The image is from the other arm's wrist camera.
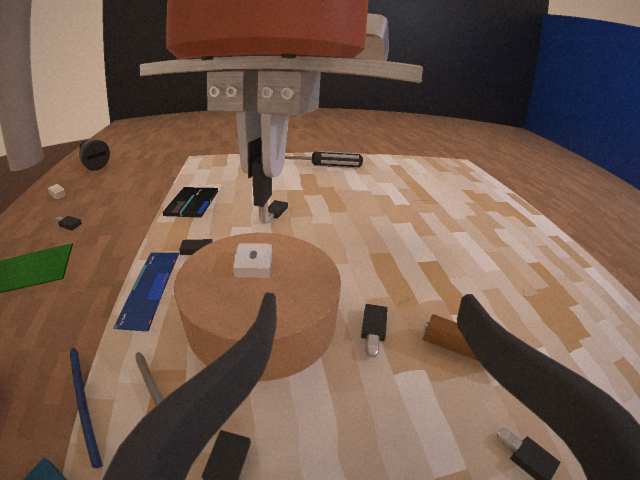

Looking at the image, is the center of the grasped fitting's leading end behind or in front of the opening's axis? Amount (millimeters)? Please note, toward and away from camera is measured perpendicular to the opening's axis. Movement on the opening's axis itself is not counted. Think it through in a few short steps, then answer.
Tip at (263, 221), opening at (253, 254)
Gap along the axis ≈ 11.8 mm
Pushed straight in, it lands at (264, 242)
Its miss has a component of 12.0 px away from the viewer
Scale that way ≈ 1.14 px/mm
Offset = 12.0 / 1.14 = 10.5 mm
Answer: behind, 10.5 mm
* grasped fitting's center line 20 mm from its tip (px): (262, 184)
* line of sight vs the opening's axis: 55°
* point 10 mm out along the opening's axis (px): (252, 236)
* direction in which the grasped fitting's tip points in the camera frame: [-0.06, 0.79, 0.60]
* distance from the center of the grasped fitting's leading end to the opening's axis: 12.1 mm
